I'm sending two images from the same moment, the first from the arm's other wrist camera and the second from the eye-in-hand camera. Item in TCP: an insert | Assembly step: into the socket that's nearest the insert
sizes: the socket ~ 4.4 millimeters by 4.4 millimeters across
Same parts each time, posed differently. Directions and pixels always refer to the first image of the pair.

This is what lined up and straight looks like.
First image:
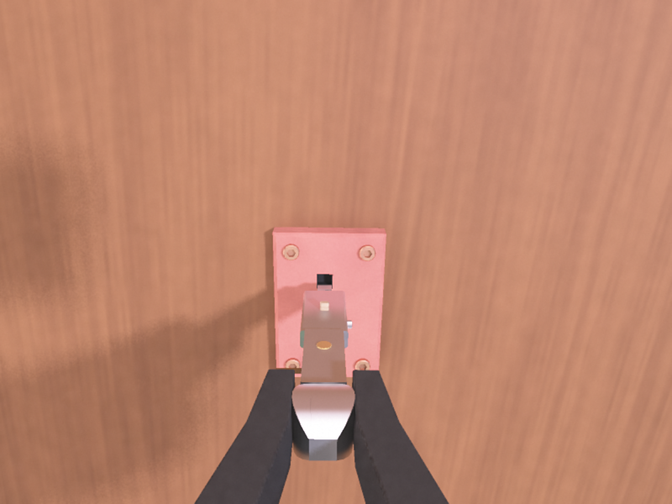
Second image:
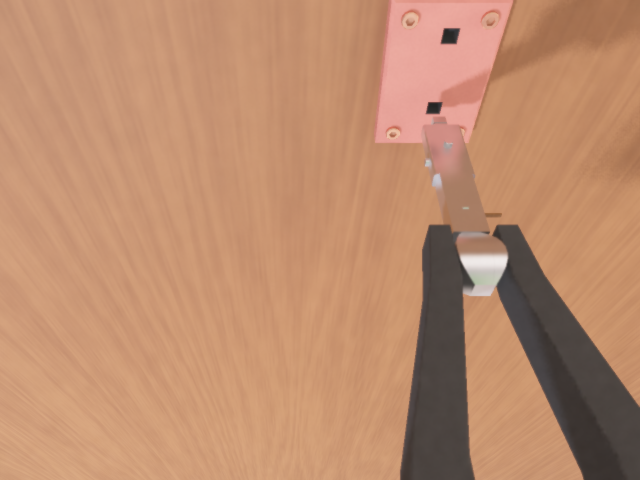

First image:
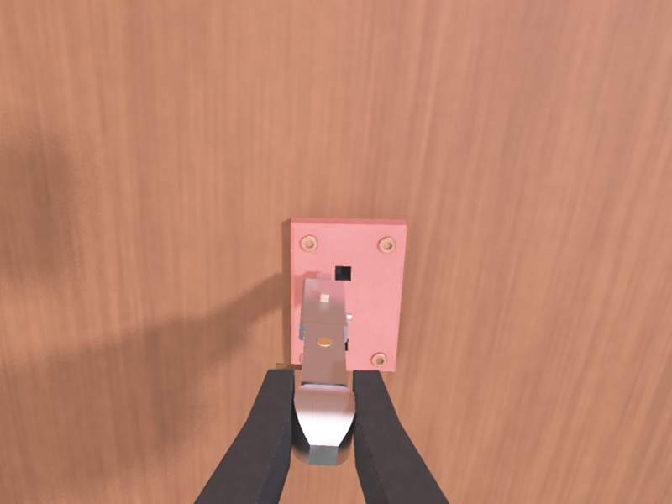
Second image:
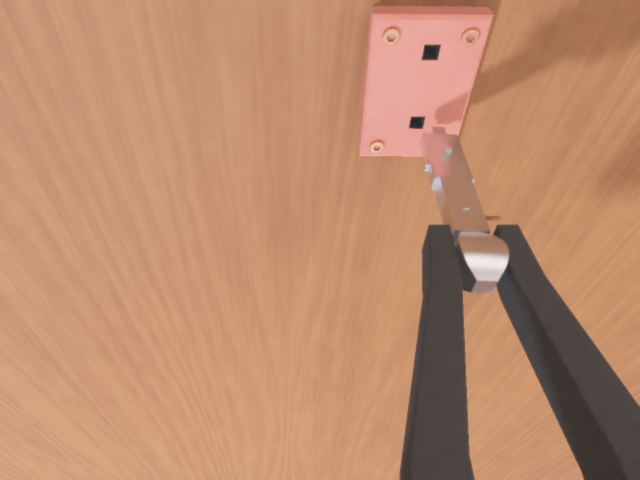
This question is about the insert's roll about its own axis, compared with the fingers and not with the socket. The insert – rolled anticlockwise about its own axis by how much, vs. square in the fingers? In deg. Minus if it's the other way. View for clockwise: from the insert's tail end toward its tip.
-4

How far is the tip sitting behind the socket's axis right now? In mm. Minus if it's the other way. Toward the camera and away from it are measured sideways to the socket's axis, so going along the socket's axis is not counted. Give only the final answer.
0

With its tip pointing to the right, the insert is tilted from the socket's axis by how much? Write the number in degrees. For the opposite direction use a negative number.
0

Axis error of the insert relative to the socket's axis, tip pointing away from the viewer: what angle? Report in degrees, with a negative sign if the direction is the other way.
-4
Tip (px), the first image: [323, 279]
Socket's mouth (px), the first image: [343, 273]

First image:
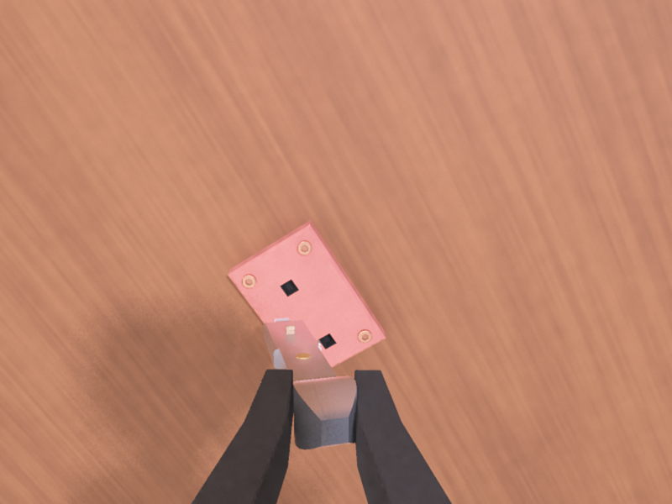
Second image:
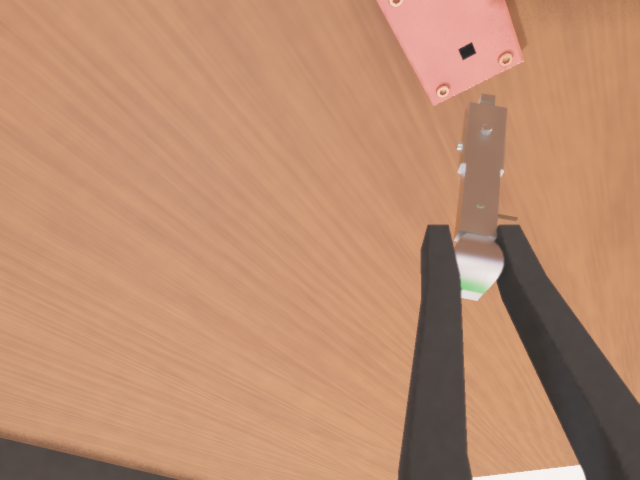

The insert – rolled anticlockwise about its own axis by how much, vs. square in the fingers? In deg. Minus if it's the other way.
1

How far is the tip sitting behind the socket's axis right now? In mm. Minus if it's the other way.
0

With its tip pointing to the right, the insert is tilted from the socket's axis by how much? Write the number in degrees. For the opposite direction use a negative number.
-11

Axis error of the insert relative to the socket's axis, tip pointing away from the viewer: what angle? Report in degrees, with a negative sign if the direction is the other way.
13
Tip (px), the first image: [281, 324]
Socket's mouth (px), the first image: [289, 288]
